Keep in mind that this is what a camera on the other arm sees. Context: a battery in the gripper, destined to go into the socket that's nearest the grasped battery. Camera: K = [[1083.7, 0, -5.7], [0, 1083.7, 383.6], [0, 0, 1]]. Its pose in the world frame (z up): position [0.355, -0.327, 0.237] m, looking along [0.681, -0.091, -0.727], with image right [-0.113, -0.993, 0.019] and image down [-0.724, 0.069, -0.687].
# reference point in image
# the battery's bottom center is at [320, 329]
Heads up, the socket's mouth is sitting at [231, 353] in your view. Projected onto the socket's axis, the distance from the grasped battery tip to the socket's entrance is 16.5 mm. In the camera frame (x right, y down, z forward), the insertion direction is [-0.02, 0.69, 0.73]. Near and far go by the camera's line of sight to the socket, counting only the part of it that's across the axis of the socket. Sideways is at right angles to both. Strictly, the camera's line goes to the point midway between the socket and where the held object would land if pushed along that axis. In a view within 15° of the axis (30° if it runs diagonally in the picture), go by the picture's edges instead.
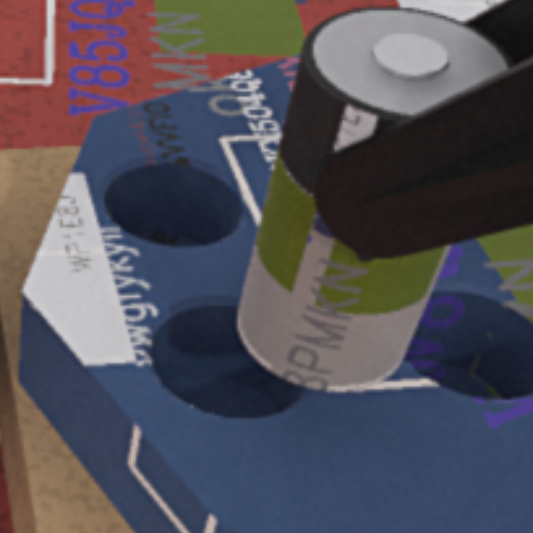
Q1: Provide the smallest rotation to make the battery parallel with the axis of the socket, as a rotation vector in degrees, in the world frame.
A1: [1, 2, 0]

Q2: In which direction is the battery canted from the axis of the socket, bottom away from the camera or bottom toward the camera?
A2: Away

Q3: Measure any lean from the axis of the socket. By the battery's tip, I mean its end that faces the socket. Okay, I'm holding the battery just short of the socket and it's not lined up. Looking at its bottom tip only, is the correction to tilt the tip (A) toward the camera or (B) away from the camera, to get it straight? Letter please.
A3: A

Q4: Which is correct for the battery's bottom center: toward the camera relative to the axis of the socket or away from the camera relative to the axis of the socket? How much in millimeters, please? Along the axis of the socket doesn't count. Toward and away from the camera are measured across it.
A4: Toward, 4.1 mm

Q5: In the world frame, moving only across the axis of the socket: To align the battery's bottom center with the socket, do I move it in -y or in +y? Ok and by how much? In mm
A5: +y, 12.3 mm

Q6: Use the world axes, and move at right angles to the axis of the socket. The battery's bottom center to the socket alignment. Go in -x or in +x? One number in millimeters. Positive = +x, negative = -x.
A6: +10.9

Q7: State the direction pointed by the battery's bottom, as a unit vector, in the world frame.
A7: [0.04, -0.02, -1.00]
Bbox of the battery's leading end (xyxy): [237, 272, 405, 392]
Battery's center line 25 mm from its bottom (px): [351, 234]
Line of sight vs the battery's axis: 46°
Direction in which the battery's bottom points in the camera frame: [0.00, 0.65, 0.76]
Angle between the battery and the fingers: 44°
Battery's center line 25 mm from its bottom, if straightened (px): [352, 230]
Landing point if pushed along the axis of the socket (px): [301, 386]
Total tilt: 3°
